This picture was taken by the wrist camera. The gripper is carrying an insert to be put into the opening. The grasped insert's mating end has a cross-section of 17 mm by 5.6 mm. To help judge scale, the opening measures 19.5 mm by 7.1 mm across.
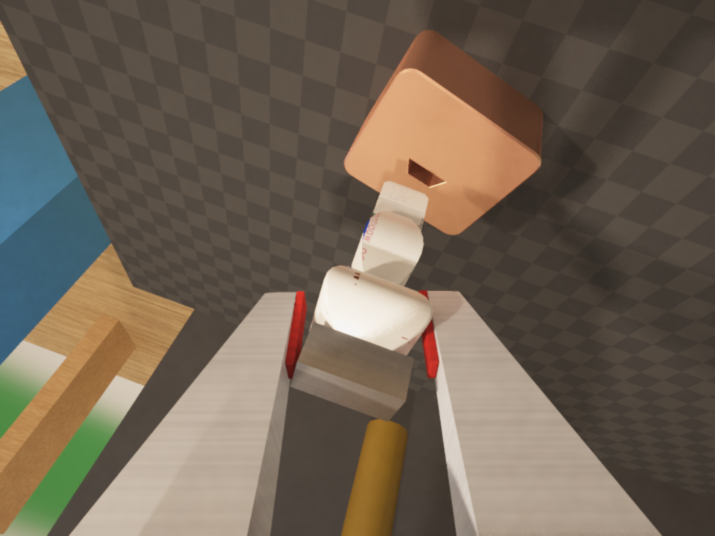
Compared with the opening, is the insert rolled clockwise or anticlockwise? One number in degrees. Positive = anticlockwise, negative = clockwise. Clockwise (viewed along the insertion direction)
14
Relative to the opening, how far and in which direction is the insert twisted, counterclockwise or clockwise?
It's twisted 14° counterclockwise.
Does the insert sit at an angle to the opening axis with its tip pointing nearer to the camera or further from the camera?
further
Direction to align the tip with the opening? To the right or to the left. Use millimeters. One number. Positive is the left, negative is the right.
-4.6
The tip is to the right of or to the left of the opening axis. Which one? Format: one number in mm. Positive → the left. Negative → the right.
4.6
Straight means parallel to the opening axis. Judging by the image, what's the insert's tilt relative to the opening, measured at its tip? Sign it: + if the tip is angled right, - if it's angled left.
-2°
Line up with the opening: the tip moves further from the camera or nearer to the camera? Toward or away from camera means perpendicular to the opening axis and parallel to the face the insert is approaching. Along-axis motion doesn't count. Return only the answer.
further
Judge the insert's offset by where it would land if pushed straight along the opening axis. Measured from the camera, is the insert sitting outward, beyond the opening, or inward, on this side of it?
Inward
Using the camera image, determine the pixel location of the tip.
(405, 192)
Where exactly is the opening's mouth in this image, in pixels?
(422, 175)
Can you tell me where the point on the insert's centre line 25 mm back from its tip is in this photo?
(391, 236)
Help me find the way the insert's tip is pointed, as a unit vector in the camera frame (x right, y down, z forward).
[0.25, -0.70, 0.66]
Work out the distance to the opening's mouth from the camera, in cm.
18.6 cm
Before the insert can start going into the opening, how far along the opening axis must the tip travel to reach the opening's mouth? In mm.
29.8 mm
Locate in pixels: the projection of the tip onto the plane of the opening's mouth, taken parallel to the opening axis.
(421, 145)
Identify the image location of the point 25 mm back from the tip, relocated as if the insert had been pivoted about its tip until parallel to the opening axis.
(388, 240)
